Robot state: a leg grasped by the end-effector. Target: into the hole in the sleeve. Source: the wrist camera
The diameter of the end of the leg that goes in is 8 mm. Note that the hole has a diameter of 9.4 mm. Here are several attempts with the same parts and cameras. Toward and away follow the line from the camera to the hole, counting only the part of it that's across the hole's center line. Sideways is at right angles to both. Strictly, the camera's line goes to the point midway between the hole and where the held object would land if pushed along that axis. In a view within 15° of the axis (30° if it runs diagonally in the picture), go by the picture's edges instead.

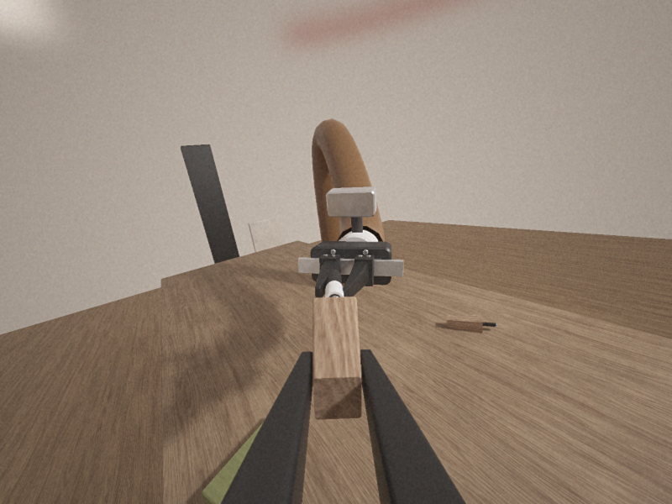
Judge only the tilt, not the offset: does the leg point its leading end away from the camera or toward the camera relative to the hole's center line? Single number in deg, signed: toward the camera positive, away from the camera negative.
0

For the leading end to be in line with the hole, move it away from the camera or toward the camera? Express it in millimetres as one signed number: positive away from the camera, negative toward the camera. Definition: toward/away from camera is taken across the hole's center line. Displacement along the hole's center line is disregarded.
5.3

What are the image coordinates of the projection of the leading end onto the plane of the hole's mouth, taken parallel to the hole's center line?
x=334, y=293

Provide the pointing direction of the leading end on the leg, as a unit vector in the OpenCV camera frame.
[-0.02, -0.20, 0.98]

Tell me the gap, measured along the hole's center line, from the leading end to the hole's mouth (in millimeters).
14.5 mm

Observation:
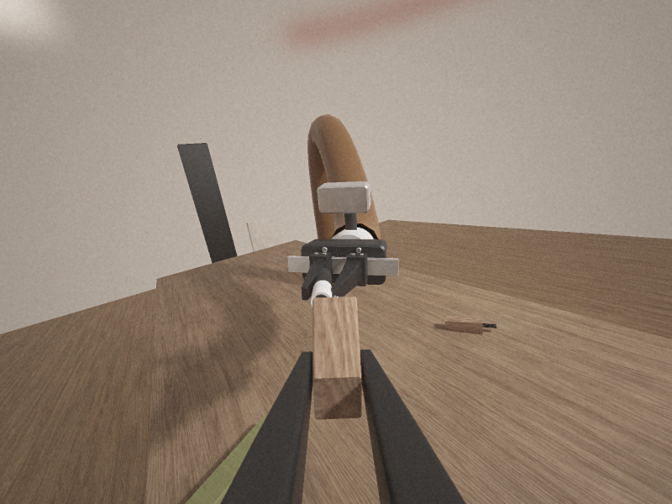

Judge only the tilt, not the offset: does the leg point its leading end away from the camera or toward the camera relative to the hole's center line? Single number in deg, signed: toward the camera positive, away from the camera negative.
0

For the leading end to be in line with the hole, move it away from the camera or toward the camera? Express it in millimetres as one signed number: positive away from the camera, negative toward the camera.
0.8

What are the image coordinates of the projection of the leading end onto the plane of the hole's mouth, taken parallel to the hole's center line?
x=334, y=301

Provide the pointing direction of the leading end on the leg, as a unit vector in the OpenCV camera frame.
[-0.02, -0.20, 0.98]

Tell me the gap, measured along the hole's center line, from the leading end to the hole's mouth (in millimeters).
1.0 mm

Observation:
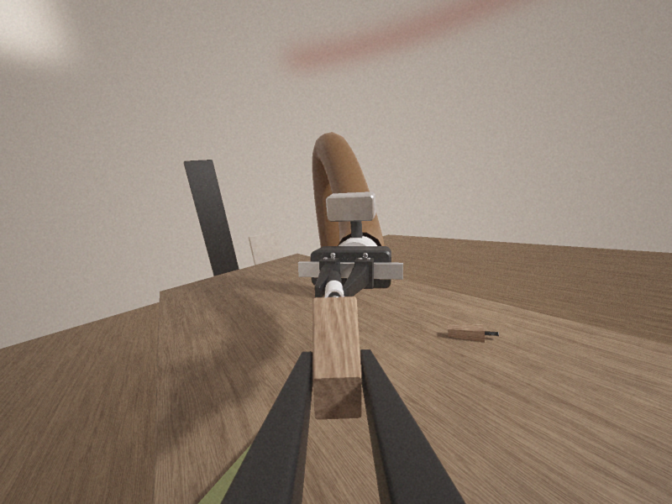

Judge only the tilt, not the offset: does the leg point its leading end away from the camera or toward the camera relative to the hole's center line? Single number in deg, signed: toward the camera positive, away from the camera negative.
3

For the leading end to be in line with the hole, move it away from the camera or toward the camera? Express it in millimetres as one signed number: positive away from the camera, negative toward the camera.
2.8

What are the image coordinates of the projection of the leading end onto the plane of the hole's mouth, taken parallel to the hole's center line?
x=334, y=294

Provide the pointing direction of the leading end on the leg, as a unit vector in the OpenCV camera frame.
[-0.02, -0.20, 0.98]

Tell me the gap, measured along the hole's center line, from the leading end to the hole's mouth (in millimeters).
14.2 mm

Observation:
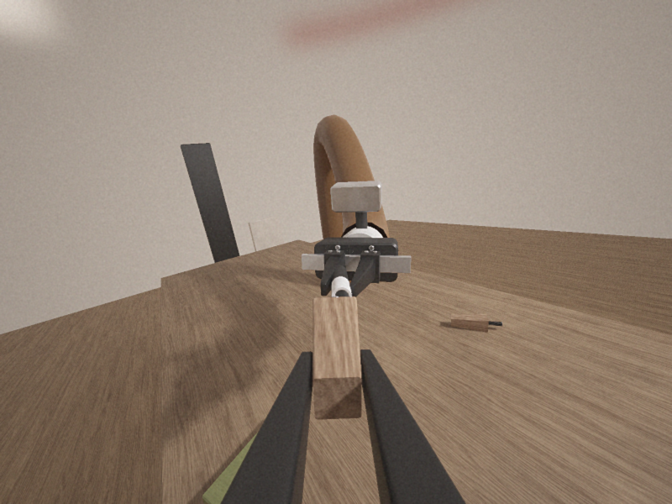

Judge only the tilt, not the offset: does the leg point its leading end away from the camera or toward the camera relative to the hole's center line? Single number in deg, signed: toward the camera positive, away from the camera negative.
0

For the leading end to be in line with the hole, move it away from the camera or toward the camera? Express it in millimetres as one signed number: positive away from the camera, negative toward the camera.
0.0

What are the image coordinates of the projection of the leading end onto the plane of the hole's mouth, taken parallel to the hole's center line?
x=334, y=297

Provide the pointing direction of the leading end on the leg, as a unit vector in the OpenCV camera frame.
[-0.02, -0.20, 0.98]

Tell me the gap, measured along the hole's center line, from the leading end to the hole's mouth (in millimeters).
7.0 mm

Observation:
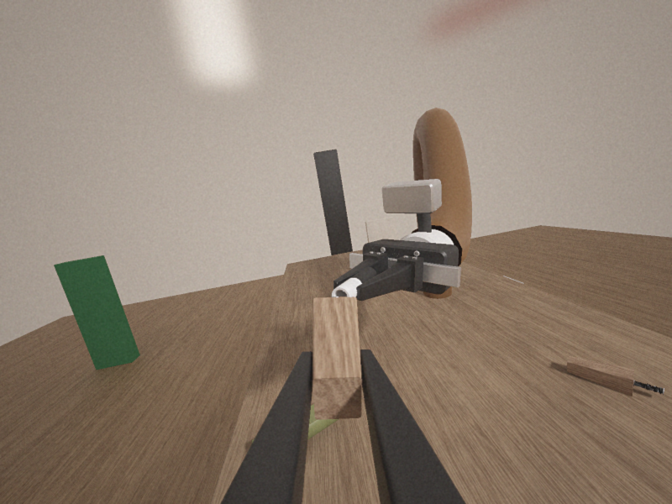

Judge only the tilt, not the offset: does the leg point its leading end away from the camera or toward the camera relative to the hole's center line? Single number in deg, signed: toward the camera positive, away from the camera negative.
-21

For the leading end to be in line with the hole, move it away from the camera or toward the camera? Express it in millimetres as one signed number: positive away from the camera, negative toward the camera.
0.0

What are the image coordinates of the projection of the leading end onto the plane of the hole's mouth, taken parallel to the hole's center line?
x=340, y=297

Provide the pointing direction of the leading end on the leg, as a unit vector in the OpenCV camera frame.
[-0.02, -0.20, 0.98]

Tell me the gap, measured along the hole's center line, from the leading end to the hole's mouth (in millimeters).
8.7 mm
